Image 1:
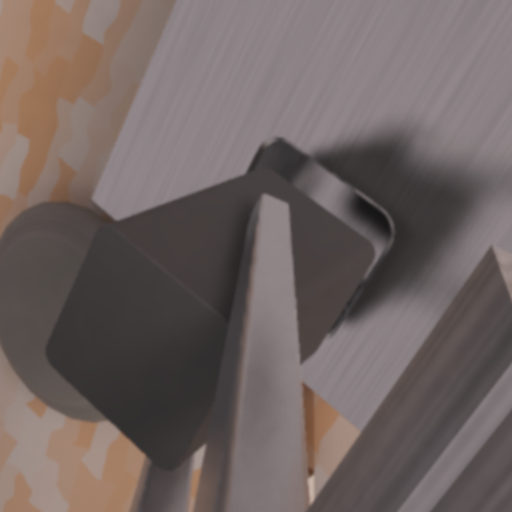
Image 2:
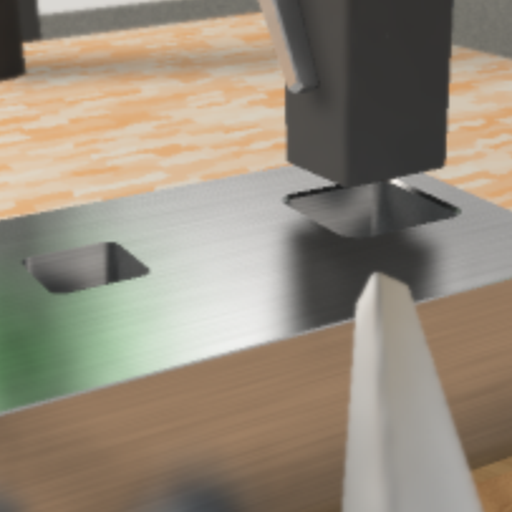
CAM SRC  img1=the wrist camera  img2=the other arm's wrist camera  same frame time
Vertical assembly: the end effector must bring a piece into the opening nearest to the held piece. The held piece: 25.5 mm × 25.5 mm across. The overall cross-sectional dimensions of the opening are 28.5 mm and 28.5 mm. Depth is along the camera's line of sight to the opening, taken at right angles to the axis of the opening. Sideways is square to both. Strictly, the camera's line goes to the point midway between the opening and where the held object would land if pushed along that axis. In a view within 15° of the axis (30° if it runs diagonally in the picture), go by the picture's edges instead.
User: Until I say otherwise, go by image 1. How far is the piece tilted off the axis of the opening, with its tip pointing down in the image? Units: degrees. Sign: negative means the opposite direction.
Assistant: -1
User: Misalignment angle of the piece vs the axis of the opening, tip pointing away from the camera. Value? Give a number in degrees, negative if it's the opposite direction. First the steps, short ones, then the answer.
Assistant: If it were straight, the piece would be seen about 33° from end-on
It's seen about 32° from end-on
Its rear end leans 33 - 32 = 1° towards the camera, so its tip points away from the camera
Answer: +1
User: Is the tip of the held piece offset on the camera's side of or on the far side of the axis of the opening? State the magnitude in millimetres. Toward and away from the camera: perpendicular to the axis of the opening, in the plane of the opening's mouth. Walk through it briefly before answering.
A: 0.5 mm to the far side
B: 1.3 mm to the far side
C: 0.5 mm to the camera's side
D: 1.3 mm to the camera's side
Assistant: Image 1: tip at (286, 261), opening at (296, 239)
Image 2: tip at (364, 163), opening at (369, 205)
Let g be the gap along the axis, d the offset away from image 1's camera, and s the offset downward in image 1
s ≈ 2.6 mm
In image 1 it looks 3.3 mm out along the axis: 0.53 g + 0.85 d - 0.01 s = 3.3
In image 2 it looks 8.7 mm out along the axis: 0.94 g + 0.04 d + 0.33 s = 8.7
Solving: g = 8.4 mm, d = -1.3 mm
Answer: D
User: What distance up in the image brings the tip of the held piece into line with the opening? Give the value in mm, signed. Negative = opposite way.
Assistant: +2.6
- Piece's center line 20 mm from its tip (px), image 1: (227, 296)
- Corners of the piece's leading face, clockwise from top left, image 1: (261, 161), (381, 248), (310, 361), (202, 272)
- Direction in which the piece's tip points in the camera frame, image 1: [0.53, -0.17, 0.83]
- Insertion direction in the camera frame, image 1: [0.56, -0.16, 0.81]
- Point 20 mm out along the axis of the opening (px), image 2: (374, 111)
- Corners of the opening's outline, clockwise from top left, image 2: (278, 197), (385, 176), (465, 212), (351, 239)
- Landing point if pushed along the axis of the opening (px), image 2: (362, 201)
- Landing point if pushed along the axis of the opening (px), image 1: (308, 250)
